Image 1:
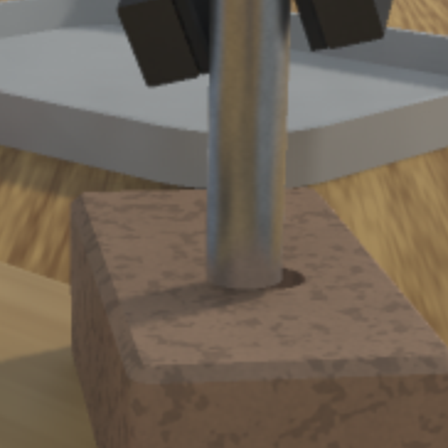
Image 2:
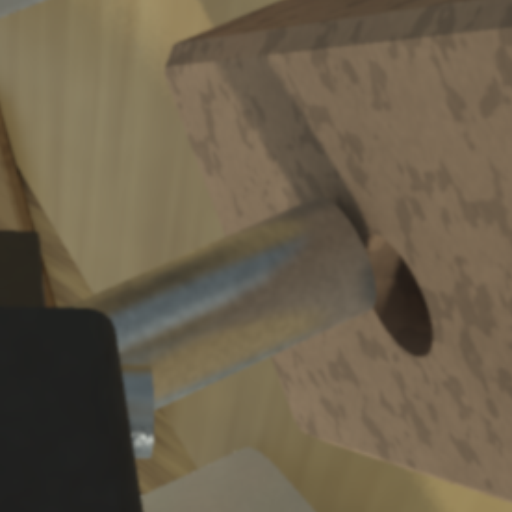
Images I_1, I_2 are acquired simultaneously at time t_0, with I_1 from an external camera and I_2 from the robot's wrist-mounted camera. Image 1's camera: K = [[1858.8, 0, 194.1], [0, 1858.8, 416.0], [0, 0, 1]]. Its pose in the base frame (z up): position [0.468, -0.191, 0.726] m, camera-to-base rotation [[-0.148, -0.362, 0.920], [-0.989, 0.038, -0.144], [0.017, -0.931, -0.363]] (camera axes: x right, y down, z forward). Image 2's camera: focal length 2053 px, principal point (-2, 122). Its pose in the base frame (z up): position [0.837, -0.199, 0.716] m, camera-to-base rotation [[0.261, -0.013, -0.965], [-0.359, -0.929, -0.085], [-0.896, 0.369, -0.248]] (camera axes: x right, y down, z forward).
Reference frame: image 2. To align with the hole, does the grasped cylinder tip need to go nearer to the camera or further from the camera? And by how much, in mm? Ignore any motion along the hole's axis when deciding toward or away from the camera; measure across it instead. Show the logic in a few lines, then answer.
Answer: Image 2: tip at (341, 254), hole at (394, 295)
Image 1: tip at (243, 277), hole at (266, 277)
Let g be the gap along the axis, d the offset away from image 2's camera, and s the offset downward in image 2
s ≈ -4.5 mm
In image 2 it looks 2.3 mm out along the axis: 0.92 g + 0.38 d + 0.01 s = 2.3
In image 1 it looks -0.1 mm out along the axis: 0.96 g - 0.27 d + 0.12 s = -0.1
Solving: g = 1.3 mm, d = 3.0 mm
So: 3.0 mm nearer
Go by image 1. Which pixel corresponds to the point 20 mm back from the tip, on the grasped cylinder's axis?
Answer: (247, 121)
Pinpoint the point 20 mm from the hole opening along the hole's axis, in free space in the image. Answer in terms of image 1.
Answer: (271, 124)
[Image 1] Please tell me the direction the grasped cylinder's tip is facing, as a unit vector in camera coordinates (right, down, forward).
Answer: [-0.02, 0.93, 0.36]
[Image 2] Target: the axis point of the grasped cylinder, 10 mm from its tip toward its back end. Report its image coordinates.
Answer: (229, 304)
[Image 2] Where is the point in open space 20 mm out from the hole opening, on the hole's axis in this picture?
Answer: (163, 401)
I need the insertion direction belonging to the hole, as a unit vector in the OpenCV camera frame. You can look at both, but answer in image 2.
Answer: [0.90, -0.37, 0.25]
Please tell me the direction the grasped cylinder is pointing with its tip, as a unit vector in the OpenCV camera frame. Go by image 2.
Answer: [0.90, -0.37, 0.25]
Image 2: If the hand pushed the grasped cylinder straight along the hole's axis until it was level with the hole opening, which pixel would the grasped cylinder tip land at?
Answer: (355, 247)
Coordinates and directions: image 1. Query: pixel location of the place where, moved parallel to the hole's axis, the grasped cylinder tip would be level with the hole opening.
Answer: (242, 287)
